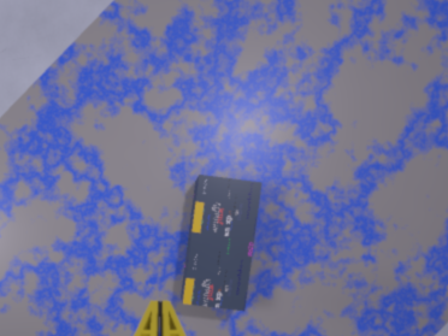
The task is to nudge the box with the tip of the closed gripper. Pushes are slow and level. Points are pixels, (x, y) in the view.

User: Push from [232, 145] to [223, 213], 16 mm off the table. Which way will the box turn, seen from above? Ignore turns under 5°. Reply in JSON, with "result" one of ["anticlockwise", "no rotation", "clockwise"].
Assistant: {"result": "no rotation"}

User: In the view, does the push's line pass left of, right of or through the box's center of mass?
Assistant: Through it

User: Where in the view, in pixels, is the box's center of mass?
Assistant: [219, 243]

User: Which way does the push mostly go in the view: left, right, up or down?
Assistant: down
